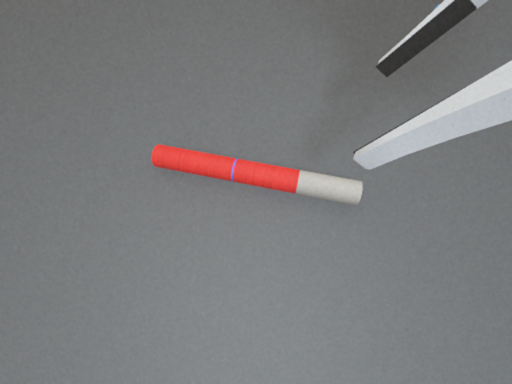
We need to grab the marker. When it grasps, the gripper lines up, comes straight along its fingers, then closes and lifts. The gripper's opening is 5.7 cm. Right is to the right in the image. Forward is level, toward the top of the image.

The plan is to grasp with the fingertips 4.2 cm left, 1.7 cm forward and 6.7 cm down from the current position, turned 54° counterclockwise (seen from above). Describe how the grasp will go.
It slips out of the fingers as they lift.
